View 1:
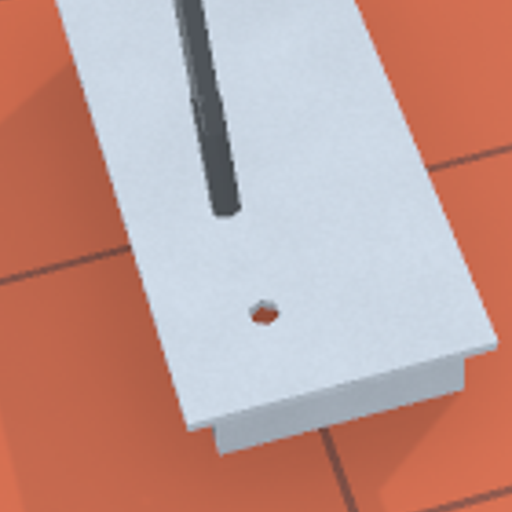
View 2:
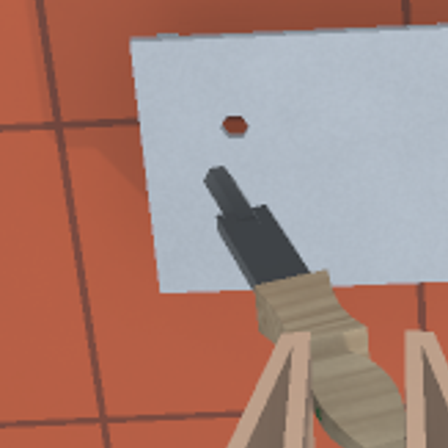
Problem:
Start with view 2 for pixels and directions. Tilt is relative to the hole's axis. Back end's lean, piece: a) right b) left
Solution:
a
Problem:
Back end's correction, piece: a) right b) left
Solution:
b
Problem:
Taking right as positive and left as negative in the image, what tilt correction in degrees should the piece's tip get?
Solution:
19°
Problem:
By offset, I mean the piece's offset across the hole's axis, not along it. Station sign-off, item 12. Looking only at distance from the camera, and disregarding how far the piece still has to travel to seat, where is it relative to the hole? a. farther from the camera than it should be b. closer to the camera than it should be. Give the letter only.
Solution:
b
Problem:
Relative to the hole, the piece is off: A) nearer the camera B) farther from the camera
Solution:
A
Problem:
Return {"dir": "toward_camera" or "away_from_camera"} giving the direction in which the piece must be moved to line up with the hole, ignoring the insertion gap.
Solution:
{"dir": "away_from_camera"}
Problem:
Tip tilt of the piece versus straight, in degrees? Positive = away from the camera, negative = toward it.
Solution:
+5°
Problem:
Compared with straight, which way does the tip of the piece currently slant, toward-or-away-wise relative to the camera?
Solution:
Away from the camera
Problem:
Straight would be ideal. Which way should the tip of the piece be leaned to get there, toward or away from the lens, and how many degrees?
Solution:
Toward the lens, 5°
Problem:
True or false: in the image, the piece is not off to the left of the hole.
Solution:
False
